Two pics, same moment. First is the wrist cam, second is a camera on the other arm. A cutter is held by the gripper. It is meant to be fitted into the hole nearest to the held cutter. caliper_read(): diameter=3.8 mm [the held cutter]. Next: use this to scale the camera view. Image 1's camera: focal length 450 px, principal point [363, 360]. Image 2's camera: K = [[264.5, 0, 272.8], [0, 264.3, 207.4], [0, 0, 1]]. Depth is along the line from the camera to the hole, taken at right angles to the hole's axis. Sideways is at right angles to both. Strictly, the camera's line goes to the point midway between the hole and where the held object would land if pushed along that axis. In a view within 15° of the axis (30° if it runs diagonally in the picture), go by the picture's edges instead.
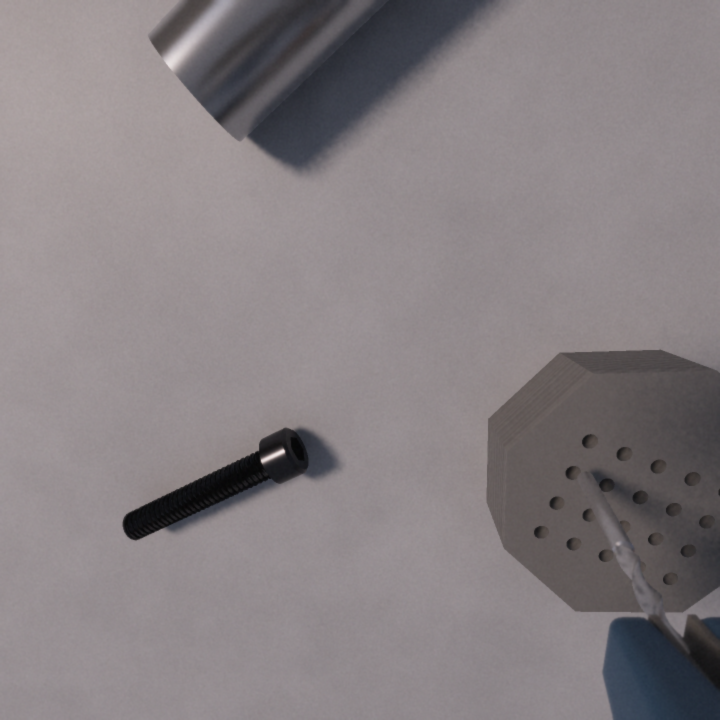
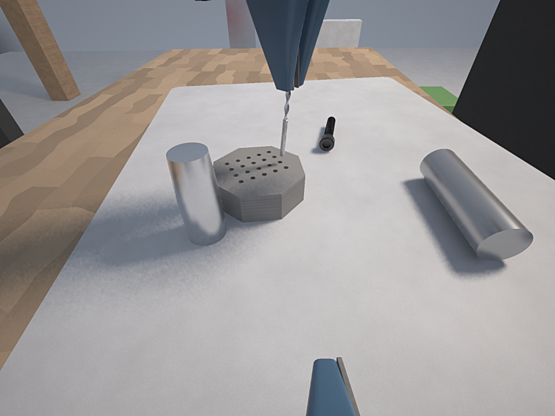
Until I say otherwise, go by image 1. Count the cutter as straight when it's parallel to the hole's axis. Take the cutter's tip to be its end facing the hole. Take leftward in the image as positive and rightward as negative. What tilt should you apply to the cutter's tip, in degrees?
7°

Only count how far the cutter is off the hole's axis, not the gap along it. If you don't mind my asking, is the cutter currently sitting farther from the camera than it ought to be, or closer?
closer

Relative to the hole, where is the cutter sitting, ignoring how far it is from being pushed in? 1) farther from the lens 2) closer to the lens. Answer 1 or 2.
2

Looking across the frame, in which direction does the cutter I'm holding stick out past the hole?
To the right.

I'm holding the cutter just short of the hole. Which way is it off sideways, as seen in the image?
Right.
